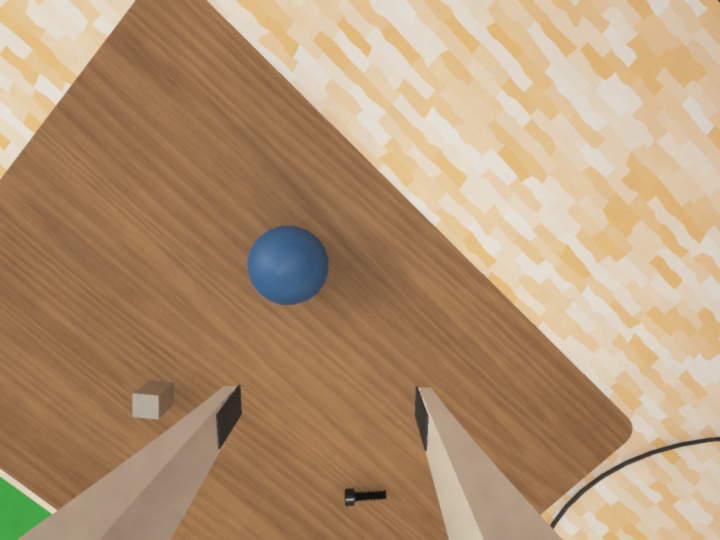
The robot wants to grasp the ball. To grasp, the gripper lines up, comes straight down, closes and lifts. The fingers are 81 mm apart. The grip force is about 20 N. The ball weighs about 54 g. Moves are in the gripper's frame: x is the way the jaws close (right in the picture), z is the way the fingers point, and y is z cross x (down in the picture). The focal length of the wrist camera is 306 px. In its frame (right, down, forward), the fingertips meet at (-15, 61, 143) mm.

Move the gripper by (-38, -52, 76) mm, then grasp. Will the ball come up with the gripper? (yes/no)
yes

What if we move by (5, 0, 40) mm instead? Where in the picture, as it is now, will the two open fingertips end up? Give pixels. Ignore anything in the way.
(274, 361) and (410, 362)

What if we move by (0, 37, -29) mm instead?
(216, 530) and (425, 532)

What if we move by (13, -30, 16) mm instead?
(277, 326) and (437, 327)

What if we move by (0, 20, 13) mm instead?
(252, 420) and (409, 421)
